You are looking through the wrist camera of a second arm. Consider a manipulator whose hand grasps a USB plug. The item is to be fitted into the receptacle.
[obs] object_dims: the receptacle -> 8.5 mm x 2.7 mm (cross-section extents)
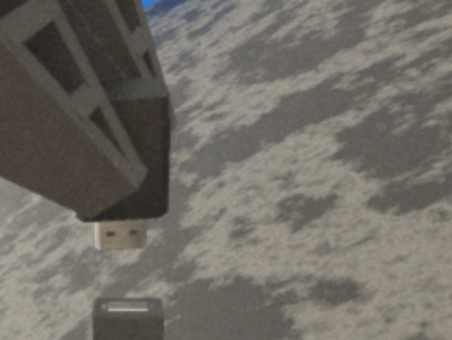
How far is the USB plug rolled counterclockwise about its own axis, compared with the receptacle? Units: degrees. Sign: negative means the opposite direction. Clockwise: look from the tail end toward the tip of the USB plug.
+6
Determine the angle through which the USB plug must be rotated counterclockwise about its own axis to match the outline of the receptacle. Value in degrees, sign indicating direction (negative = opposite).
-6
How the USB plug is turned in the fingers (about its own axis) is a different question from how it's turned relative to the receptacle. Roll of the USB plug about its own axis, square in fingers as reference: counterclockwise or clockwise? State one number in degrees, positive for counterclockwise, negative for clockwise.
+23
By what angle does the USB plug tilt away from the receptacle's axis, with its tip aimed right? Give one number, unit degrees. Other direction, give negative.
+1
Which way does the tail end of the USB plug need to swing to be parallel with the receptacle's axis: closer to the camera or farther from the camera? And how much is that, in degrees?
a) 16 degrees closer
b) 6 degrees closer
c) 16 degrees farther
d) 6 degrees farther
d
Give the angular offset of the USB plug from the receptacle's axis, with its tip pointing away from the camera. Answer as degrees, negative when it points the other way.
+6
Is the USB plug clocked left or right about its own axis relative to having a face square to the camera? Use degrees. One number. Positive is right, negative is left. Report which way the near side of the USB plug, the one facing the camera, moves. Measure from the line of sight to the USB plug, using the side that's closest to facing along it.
+5
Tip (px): x=121, y=246
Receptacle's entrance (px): x=127, y=306
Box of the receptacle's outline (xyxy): [102, 301, 153, 310]
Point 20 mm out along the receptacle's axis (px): x=127, y=195
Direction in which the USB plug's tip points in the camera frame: [0.02, 0.79, 0.61]
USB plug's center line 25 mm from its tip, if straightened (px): x=120, y=90
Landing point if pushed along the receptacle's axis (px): x=121, y=302
